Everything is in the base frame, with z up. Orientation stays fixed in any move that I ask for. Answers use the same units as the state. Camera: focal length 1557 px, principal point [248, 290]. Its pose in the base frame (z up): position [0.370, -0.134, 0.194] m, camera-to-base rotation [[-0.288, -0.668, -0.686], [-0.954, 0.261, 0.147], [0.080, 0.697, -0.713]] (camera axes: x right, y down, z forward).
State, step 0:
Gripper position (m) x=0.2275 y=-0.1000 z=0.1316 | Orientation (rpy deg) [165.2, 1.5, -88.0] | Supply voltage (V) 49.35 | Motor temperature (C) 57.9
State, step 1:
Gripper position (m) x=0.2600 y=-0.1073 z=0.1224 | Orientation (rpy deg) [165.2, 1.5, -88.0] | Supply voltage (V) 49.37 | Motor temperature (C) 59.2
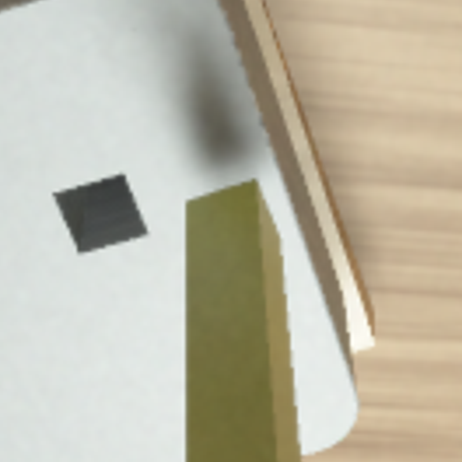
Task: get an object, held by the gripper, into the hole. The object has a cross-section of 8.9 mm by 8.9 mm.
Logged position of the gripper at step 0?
x=0.2275 y=-0.1000 z=0.1316
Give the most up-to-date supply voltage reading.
49.37 V
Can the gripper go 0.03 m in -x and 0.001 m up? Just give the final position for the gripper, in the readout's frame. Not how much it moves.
x=0.2300 y=-0.1073 z=0.1234
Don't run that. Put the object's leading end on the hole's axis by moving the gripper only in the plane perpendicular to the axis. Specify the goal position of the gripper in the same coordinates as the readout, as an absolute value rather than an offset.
x=0.2613 y=-0.0905 z=0.1221
